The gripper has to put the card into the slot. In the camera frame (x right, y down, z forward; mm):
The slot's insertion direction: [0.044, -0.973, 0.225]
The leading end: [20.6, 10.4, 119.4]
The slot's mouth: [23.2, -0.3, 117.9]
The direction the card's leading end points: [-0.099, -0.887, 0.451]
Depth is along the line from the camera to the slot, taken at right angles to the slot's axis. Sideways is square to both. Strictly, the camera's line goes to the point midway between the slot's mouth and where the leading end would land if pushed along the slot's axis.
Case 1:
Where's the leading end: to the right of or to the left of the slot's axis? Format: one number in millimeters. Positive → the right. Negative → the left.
-2.8
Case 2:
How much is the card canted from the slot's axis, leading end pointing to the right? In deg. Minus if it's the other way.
-10.5
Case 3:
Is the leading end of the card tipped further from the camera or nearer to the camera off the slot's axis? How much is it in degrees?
12.4° further
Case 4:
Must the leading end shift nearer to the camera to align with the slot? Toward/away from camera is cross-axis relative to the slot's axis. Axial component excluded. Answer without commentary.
yes
